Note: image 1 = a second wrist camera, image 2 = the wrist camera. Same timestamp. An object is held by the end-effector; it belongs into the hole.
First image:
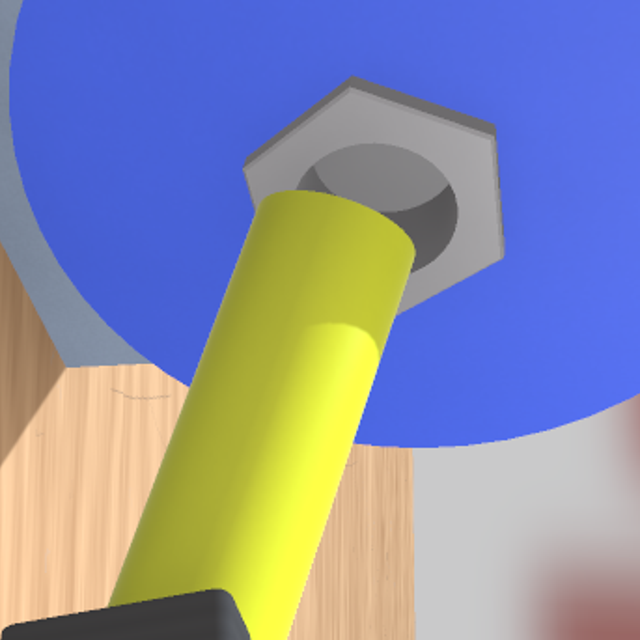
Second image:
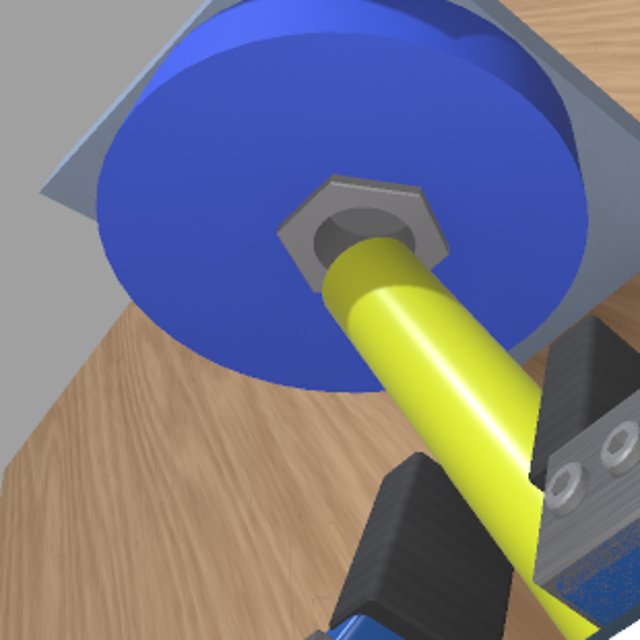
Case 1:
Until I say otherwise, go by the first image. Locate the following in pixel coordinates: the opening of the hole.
(373, 215)
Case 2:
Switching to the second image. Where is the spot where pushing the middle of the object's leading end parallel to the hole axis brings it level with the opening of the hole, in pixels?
(373, 259)
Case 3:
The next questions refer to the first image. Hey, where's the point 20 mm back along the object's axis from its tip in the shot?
(279, 388)
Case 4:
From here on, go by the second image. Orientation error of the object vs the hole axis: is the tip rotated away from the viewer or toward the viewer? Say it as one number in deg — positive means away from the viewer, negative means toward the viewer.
13
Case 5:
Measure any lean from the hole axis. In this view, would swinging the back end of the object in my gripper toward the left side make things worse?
No
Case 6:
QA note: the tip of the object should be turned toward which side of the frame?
Right
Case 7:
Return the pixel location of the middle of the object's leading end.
(370, 279)
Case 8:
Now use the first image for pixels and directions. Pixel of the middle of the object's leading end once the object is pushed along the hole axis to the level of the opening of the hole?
(341, 204)
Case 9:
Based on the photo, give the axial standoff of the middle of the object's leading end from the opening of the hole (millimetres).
6.0
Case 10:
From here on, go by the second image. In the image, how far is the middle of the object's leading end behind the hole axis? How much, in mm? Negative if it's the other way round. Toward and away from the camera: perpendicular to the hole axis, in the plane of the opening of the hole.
3.6
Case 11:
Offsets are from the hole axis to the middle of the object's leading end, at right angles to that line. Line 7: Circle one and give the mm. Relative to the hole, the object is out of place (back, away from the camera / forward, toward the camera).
Back, away from the camera, 3.6 mm
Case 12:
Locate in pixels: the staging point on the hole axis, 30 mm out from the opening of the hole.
(348, 356)
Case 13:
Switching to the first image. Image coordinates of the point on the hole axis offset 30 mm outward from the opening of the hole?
(341, 389)
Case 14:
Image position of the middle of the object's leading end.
(334, 234)
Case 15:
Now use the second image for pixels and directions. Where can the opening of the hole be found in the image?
(365, 245)
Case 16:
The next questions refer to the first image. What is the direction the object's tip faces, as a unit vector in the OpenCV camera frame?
[0.35, -0.92, 0.20]
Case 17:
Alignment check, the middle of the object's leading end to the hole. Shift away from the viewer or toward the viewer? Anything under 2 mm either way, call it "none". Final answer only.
none
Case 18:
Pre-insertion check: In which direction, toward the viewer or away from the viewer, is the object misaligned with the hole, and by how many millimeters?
Toward the viewer, 0.8 mm
